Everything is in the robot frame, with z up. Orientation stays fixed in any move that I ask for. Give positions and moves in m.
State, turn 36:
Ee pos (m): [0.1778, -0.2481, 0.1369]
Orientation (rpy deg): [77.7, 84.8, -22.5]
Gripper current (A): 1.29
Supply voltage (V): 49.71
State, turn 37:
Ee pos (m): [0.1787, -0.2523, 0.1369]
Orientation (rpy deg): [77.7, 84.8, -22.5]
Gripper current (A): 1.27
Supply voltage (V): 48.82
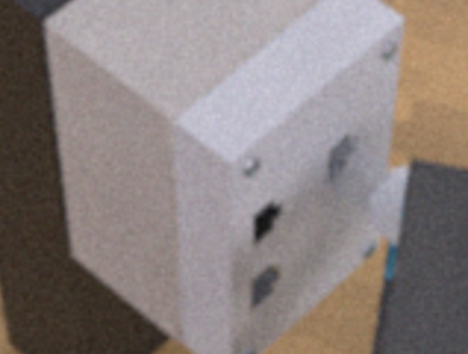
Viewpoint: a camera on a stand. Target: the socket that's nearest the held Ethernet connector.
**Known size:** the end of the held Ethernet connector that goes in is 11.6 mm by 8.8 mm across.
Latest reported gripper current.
1.27 A
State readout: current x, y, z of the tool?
[0.1787, -0.2523, 0.1369]
